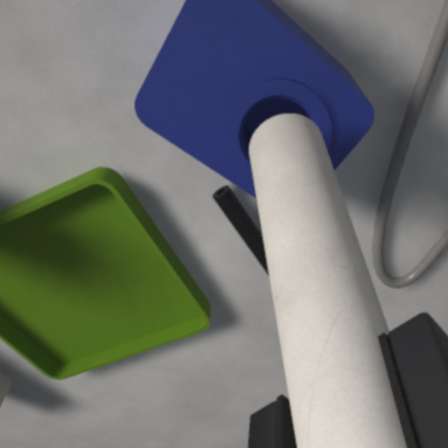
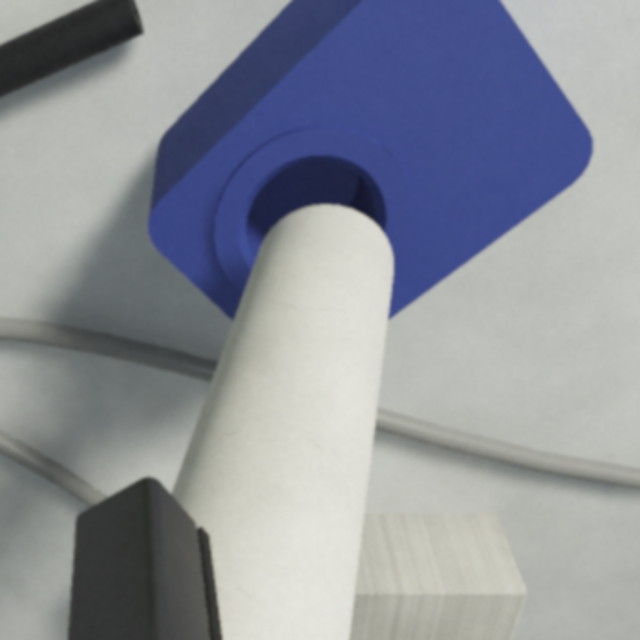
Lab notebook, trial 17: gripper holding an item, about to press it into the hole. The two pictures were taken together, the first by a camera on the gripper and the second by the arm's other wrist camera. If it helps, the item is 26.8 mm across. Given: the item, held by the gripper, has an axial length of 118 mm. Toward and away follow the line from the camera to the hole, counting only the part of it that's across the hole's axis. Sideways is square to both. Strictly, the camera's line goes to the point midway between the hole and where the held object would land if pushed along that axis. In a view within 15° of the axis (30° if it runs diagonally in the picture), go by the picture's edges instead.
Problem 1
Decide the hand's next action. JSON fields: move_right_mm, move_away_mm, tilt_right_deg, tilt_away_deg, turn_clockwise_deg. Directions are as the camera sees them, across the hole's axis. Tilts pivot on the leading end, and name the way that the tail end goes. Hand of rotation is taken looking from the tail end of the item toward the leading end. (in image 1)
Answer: {"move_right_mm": -2.1, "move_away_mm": 1.1, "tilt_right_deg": -3, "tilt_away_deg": -13, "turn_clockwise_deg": 0}
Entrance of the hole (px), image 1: (278, 137)
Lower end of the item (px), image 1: (286, 149)
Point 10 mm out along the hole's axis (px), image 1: (280, 147)
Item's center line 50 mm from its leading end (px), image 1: (311, 249)
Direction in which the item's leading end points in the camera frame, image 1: [-0.14, -0.79, 0.59]
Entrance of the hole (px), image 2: (311, 228)
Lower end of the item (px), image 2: (323, 268)
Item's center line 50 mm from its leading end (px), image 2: (286, 421)
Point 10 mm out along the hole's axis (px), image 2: (316, 248)
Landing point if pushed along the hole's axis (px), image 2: (315, 237)
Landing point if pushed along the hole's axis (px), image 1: (283, 134)
